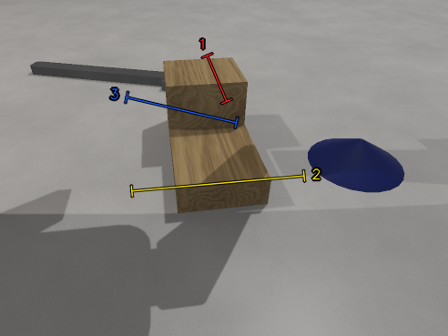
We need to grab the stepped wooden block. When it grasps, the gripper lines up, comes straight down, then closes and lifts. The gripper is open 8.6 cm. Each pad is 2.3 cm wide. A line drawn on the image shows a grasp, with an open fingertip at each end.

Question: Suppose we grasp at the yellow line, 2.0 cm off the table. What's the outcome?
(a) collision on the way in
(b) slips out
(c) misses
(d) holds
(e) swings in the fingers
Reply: c
